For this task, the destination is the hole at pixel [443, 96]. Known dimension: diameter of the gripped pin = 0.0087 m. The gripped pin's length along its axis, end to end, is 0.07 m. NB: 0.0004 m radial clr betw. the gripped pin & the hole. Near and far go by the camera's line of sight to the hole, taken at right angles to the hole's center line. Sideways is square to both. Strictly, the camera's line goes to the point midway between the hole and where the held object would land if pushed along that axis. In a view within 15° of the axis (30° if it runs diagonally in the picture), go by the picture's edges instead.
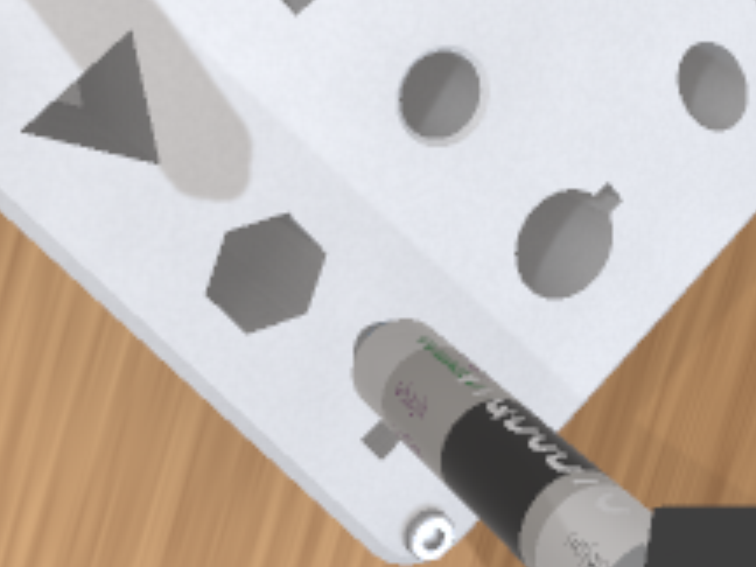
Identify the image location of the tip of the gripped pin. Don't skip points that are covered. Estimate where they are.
(376, 344)

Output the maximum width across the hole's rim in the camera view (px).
90 px

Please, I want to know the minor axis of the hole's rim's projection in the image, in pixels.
78 px

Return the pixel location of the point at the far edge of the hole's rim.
(476, 118)

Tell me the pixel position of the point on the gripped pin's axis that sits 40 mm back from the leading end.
(590, 542)

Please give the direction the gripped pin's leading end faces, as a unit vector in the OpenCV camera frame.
[-0.51, -0.24, 0.83]

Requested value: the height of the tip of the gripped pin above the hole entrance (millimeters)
20.4 mm

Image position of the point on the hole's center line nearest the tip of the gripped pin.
(545, 143)

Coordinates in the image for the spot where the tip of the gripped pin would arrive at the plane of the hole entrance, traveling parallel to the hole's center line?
(288, 277)

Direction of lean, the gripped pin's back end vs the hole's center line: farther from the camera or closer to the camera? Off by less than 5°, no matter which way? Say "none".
none

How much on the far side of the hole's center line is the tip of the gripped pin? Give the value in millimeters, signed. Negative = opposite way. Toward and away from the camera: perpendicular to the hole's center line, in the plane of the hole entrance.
-4.3

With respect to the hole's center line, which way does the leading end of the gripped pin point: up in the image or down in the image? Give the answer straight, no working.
Up

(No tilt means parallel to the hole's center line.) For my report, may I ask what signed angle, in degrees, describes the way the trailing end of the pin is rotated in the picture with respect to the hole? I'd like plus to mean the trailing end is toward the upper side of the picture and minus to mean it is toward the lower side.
-2°
